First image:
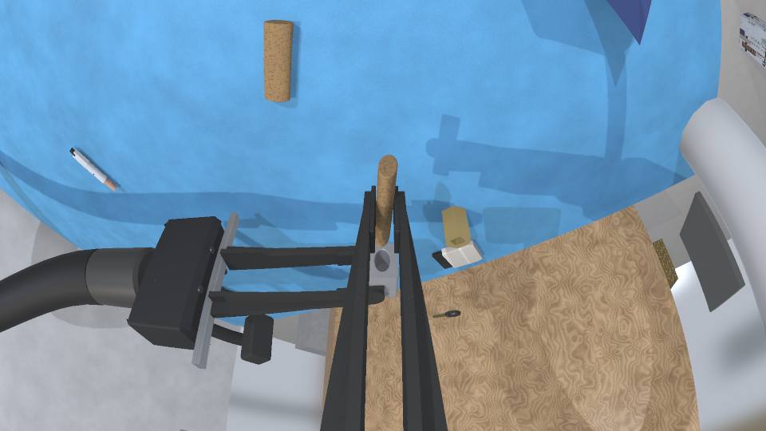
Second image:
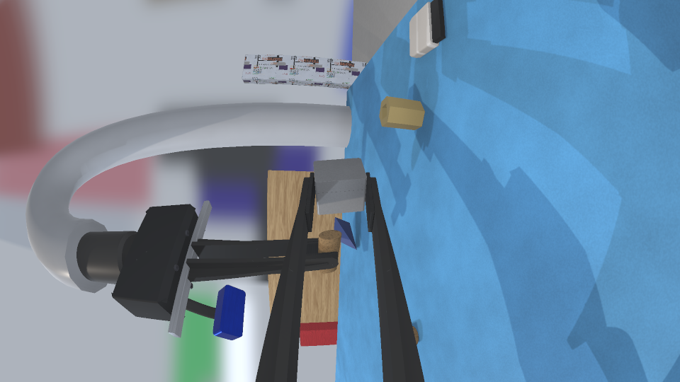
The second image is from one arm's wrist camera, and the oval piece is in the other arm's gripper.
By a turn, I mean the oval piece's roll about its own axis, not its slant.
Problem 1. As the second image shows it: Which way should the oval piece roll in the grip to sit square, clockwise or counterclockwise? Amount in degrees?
Clockwise, 7 degrees
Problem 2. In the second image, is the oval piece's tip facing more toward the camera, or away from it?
Toward
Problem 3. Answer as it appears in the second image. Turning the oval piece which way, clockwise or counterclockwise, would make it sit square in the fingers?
Clockwise
